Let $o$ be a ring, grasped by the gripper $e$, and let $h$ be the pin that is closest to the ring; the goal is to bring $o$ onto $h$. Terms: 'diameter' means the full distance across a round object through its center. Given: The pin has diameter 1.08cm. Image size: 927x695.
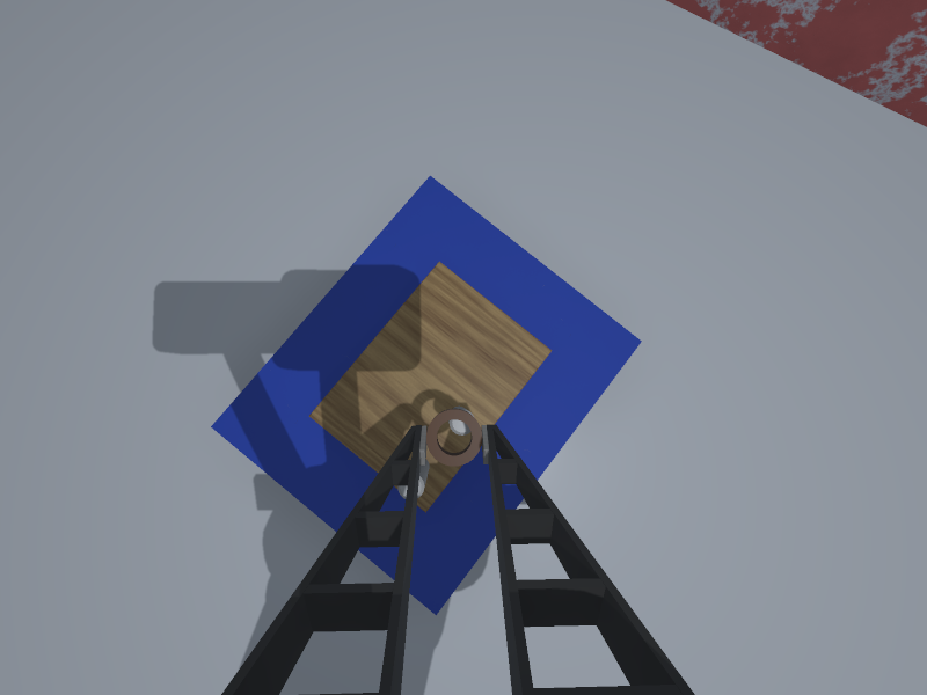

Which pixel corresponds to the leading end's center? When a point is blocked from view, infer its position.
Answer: (454, 435)

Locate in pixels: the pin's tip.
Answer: (462, 422)

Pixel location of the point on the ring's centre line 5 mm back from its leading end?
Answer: (454, 436)

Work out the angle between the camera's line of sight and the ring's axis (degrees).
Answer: 6

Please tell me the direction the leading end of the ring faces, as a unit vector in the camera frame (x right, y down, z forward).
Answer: [-0.02, 0.09, 1.00]

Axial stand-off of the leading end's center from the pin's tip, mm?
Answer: Hard to tell from nearly end-on: about 0 to 17 mm. A look from the side would help.

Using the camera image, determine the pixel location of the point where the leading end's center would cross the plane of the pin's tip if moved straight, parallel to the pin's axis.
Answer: (454, 434)

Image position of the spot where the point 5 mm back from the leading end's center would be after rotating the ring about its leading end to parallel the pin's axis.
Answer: (454, 436)

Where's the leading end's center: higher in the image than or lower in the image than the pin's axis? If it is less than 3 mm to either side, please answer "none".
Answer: Lower

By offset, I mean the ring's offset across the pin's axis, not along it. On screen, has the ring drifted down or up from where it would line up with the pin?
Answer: Down

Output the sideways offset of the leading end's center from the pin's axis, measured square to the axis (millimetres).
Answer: 5.9
